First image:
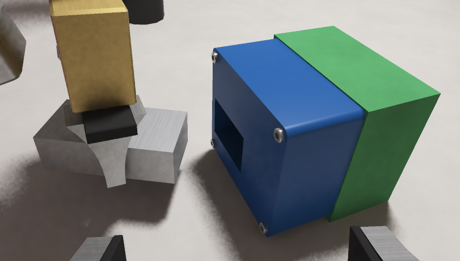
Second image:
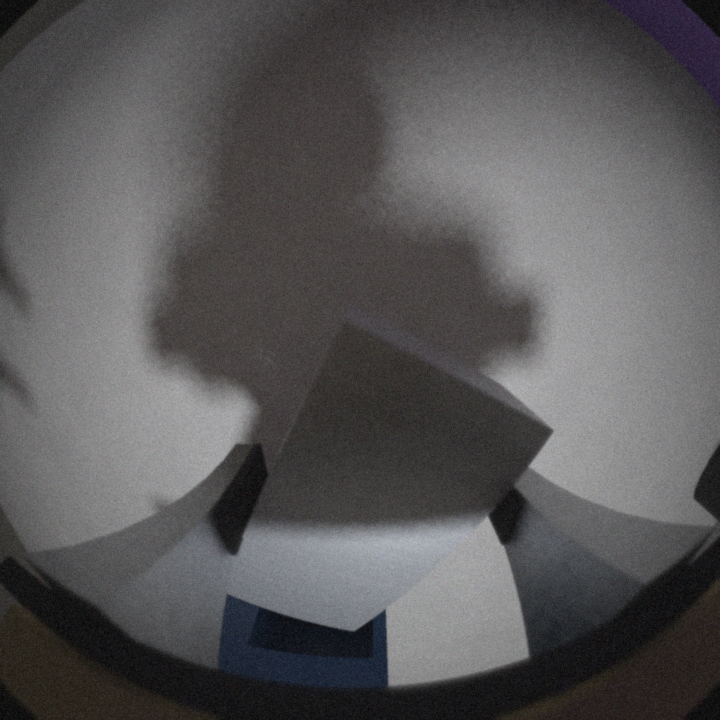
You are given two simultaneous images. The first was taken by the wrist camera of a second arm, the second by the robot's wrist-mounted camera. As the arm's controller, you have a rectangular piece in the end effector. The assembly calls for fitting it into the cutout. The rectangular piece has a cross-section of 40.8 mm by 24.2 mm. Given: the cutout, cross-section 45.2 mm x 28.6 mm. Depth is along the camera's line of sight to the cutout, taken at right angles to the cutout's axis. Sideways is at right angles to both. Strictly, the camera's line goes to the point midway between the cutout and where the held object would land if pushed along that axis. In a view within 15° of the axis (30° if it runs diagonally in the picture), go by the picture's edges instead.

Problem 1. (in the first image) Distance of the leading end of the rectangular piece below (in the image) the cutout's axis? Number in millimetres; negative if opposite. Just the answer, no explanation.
0
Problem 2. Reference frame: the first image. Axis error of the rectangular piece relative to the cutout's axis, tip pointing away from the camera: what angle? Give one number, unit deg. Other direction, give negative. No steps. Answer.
-22
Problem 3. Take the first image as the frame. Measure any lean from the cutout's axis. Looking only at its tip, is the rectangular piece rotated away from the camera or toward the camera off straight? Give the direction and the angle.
Toward the camera, 22°
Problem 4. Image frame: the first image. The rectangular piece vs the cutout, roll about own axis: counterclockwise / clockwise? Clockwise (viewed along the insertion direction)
Counterclockwise
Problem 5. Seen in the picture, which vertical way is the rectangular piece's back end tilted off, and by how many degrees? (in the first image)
Up, 20°
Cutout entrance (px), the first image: (227, 134)
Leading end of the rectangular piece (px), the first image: (181, 146)
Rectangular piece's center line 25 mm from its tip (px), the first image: (141, 141)
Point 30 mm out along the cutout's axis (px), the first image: (183, 145)
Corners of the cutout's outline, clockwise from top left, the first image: (215, 97), (243, 138), (240, 173), (214, 130)
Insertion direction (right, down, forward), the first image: [0.92, -0.22, 0.34]
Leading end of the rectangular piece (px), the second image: (294, 583)
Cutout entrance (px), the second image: (312, 623)
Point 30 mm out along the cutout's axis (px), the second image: (299, 585)
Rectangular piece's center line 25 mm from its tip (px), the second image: (326, 544)
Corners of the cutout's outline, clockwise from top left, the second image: (264, 589), (373, 596), (373, 658), (247, 645)
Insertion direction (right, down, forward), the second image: [0.04, 0.97, 0.25]
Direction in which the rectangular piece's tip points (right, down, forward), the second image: [-0.45, 0.86, 0.24]
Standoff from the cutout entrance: 32 mm
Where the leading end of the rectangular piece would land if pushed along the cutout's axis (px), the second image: (309, 624)
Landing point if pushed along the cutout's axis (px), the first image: (228, 134)
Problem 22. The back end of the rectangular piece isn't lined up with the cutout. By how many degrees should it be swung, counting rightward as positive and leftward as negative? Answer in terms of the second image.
-26°
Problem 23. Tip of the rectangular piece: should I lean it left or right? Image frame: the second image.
Right.
